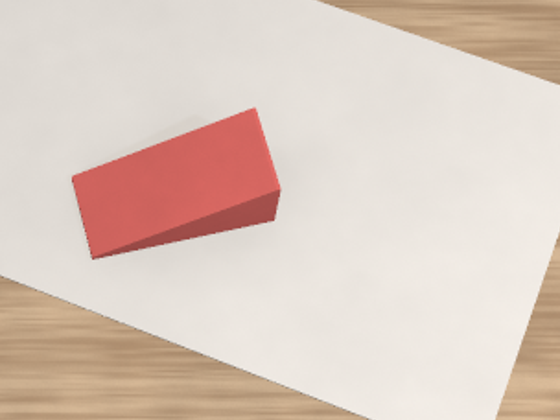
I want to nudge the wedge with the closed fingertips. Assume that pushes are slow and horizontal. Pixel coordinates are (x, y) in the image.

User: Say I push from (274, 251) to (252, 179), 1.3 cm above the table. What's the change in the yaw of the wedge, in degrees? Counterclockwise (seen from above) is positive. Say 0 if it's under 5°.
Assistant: 24
